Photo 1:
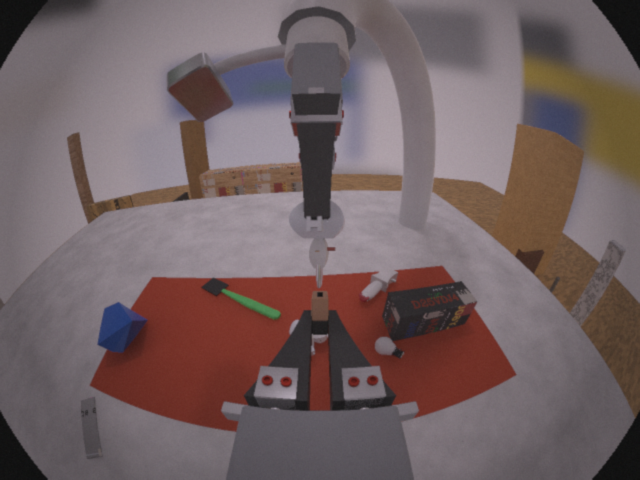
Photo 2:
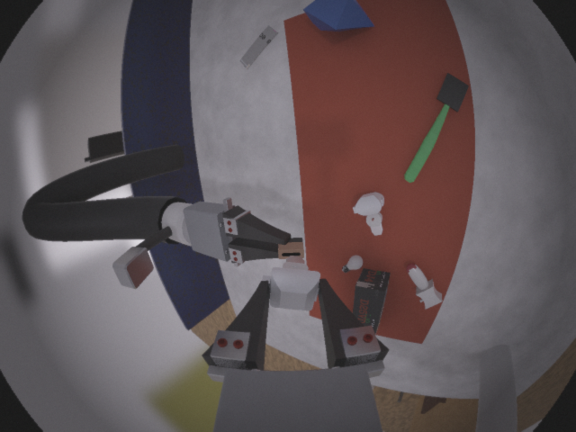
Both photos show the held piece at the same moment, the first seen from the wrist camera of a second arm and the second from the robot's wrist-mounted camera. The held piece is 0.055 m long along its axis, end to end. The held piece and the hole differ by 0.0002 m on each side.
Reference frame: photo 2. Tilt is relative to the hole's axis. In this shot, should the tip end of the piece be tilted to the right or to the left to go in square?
It should be tilted to the left.
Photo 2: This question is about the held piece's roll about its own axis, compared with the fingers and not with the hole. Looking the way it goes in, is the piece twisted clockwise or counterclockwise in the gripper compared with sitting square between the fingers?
It's twisted clockwise in the gripper.
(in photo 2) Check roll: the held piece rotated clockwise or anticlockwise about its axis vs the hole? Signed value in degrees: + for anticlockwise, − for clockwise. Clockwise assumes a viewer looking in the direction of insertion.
-7
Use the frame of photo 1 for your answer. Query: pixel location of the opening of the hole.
(319, 294)
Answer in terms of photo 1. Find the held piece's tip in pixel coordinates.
(319, 286)
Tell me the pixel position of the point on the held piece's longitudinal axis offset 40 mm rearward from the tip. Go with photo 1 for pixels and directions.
(319, 225)
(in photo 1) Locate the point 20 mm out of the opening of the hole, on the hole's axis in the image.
(319, 263)
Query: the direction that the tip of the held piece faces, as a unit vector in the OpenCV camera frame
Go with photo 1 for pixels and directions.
[0.00, 1.00, 0.02]
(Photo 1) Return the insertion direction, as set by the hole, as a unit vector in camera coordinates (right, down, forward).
[0.00, 1.00, -0.04]
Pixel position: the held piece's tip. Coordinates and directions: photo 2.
(295, 256)
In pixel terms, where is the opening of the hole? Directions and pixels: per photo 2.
(291, 254)
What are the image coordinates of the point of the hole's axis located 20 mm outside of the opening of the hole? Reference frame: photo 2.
(291, 267)
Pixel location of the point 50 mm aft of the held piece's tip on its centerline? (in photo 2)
(293, 295)
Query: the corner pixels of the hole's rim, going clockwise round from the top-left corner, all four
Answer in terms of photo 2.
(282, 253), (300, 252), (300, 255), (282, 256)
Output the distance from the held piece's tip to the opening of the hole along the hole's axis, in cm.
0.5 cm
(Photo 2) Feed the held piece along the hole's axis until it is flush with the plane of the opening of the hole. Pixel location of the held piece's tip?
(295, 254)
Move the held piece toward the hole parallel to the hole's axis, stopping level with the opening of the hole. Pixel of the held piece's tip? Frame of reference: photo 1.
(319, 293)
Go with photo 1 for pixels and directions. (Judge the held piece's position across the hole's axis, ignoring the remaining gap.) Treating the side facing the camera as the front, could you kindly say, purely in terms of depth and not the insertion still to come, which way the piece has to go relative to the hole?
Toward the front
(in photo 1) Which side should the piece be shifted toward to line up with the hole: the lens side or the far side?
the lens side
